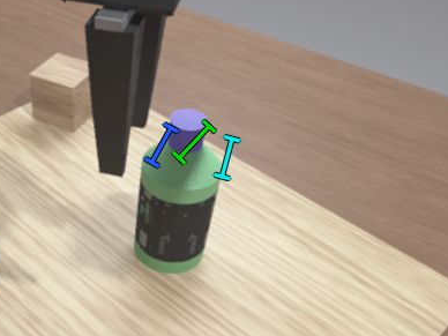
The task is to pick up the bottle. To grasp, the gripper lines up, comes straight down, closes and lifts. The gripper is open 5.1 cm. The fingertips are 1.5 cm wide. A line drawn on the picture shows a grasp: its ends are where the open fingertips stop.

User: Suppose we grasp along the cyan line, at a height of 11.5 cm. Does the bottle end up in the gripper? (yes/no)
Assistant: no
